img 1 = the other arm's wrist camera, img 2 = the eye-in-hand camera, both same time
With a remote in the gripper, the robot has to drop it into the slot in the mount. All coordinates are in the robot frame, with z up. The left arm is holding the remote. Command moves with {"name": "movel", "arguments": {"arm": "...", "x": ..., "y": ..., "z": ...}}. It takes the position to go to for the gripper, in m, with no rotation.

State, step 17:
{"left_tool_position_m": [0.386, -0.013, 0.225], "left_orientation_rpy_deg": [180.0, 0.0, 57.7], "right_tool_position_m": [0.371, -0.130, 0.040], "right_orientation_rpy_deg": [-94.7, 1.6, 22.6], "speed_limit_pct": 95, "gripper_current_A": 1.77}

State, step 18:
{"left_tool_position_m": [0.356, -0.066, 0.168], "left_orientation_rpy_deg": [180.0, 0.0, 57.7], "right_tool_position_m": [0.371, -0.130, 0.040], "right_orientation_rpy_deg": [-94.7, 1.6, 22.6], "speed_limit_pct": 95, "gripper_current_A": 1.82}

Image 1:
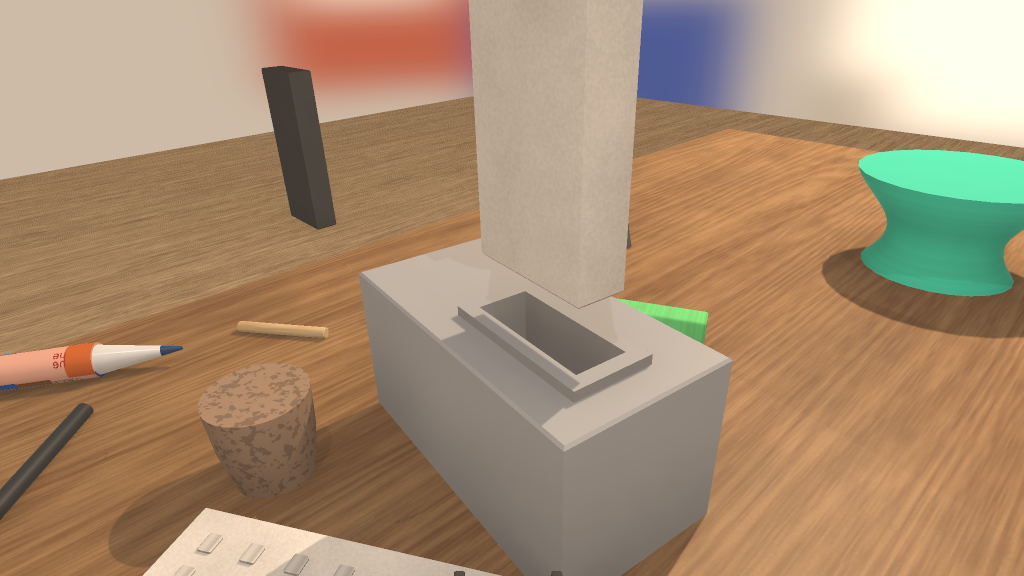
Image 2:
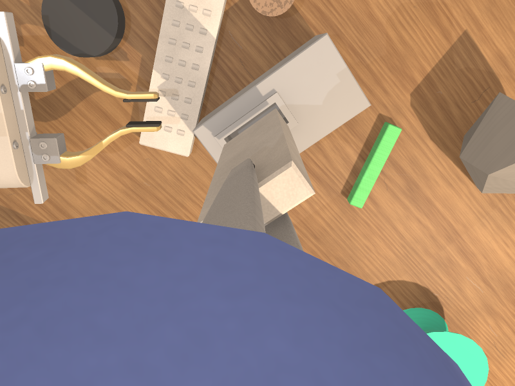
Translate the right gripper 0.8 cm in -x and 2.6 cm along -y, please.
{"name": "movel", "arguments": {"arm": "right", "x": 0.363, "y": -0.156, "z": 0.040}}
